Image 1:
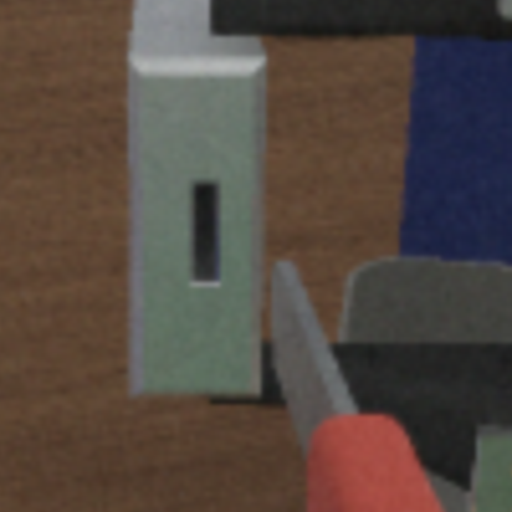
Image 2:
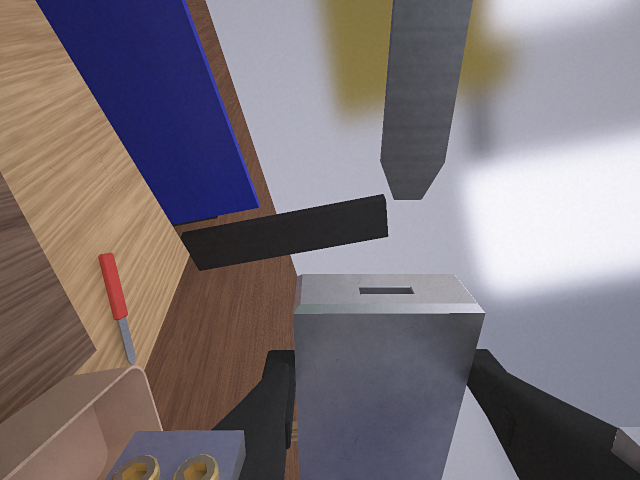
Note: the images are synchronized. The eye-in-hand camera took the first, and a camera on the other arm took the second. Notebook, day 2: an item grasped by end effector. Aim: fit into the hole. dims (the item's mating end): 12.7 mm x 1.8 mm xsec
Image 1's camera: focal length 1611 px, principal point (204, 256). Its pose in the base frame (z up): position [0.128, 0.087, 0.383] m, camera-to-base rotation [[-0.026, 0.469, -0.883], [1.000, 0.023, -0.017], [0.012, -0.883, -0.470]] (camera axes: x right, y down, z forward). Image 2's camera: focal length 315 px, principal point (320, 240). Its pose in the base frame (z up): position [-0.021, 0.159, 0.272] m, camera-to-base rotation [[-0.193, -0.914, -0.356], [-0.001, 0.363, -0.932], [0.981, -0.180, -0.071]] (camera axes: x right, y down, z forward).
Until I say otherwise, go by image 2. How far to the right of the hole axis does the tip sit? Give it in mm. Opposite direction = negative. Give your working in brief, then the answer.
Tip at (407, 199), hole at (385, 289)
Gap along the axis ≈ 28.0 mm
Pushed straight in, it lands at (394, 306)
Its miss has a component of 10.5 px to the right
Scale that way ≈ 3.92 px/mm
Offset = 10.5 / 3.92 = 2.7 mm
So: 2.7
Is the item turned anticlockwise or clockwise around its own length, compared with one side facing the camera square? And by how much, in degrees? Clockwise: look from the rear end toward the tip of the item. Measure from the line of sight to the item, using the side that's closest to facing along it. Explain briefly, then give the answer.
Across its tip, its midline runs from (393, 199) to (421, 199)
Square to the camera, that would run from (393, 197) to (421, 200)
So it's rolled about 17° anticlockwise
So: Anticlockwise, 17°
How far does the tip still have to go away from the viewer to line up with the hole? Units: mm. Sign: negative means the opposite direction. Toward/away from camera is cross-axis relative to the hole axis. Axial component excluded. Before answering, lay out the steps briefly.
Image 2: tip at (407, 199), hole at (385, 289)
Image 1: tip at (275, 292), hole at (205, 233)
Let g be the gap along the axis, d the offset away from image 2's camera, and s the offset to the right in image 2
s ≈ 2.7 mm
In image 2 it looks 19.8 mm out along the axis: 0.85 g + 0.53 d - 0.01 s = 19.8
In image 1 it looks 7.7 mm across the axis (right is positive): -0.93 d + 0.36 s = 7.7
Solving: g = 27.8 mm, d = -7.2 mm
So: 7.2
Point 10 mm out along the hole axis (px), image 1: (207, 254)
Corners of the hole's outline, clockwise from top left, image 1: (192, 182), (218, 182), (218, 283), (192, 283)
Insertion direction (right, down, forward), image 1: [-0.02, -0.29, 0.96]
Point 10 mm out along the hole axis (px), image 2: (389, 257)
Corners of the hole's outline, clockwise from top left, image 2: (358, 286), (410, 286), (413, 293), (360, 293)
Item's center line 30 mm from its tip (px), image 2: (428, 33)
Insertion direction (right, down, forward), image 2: [0.00, 0.91, 0.41]
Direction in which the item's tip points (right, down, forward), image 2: [0.01, 0.89, 0.45]
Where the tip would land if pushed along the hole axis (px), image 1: (261, 229)
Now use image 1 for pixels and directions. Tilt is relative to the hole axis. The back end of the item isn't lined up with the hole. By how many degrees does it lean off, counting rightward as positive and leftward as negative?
+3°
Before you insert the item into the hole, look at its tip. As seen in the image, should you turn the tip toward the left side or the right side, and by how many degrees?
The right side, 3 degrees
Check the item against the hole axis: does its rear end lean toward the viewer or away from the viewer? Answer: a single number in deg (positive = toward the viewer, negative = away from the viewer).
-1
